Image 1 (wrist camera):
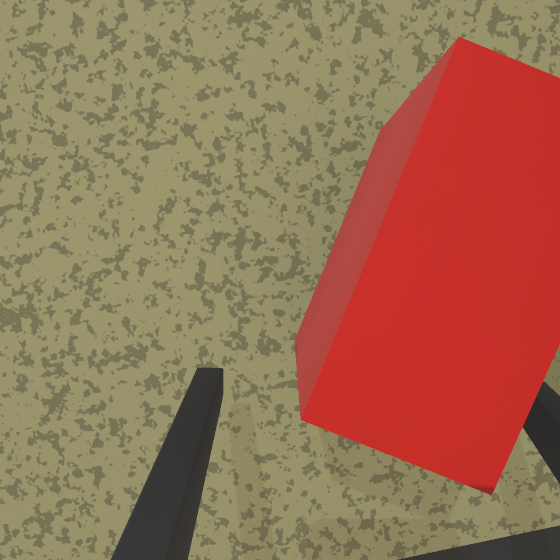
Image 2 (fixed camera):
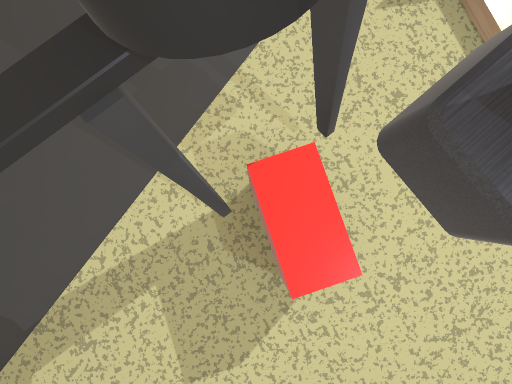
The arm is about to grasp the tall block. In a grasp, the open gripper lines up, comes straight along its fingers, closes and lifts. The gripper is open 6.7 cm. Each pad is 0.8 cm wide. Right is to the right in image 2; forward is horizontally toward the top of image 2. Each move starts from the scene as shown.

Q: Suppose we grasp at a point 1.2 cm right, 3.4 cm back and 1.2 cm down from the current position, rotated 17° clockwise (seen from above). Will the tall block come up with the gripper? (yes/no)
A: yes

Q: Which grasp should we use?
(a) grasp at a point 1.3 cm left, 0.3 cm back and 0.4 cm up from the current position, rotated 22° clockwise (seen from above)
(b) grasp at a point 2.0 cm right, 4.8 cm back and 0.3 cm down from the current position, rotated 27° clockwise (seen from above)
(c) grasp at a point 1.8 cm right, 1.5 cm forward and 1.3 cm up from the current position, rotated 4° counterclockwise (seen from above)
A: (b)

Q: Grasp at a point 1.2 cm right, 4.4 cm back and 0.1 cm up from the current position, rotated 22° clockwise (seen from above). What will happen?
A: It's held firmly, and lifts cleanly.
